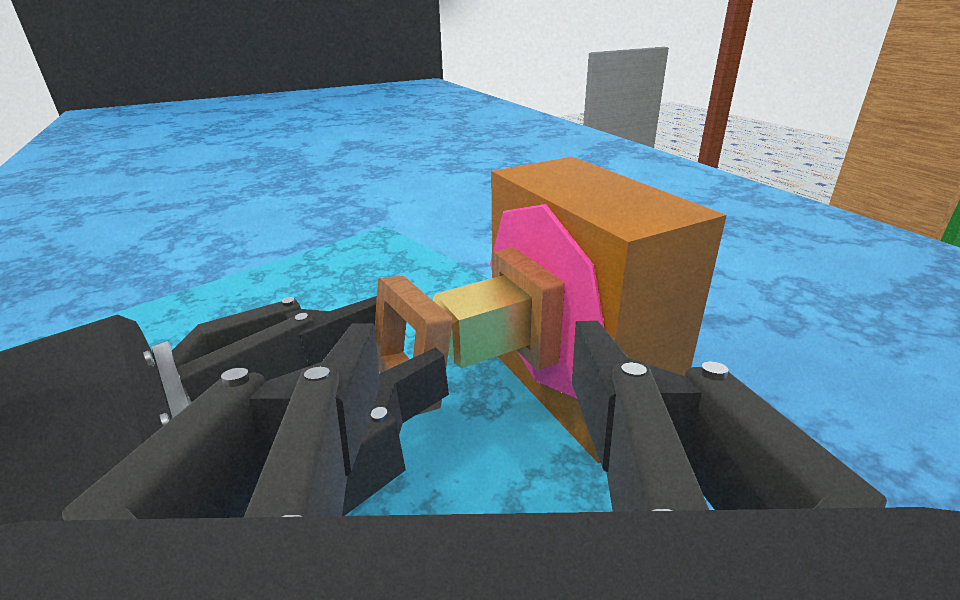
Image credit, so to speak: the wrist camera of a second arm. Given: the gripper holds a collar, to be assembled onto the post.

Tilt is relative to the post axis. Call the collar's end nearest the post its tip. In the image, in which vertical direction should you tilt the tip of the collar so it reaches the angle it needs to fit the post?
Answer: Up

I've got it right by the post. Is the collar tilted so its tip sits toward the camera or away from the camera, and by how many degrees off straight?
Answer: Tip away from the camera, 11°
